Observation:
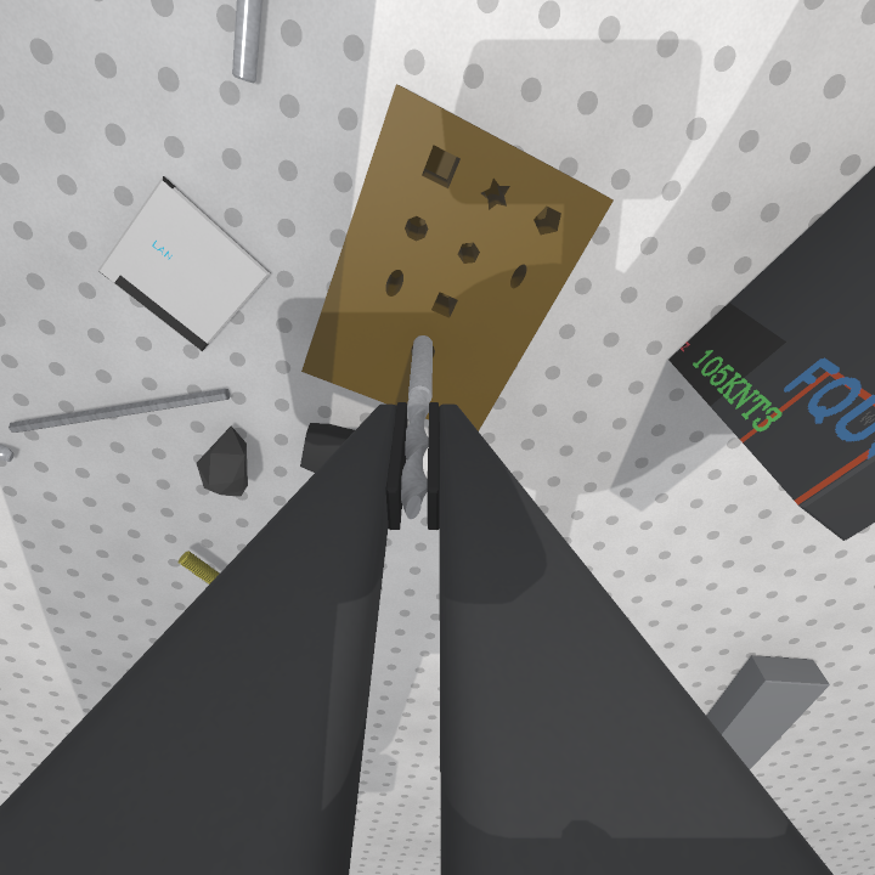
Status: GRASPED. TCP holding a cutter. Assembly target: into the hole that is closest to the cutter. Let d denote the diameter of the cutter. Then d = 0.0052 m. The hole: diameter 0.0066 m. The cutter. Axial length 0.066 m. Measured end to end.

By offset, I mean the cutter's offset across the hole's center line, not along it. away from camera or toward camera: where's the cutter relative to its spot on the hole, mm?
toward camera, 2.9 mm
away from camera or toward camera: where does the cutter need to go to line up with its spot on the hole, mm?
away from camera, 2.9 mm
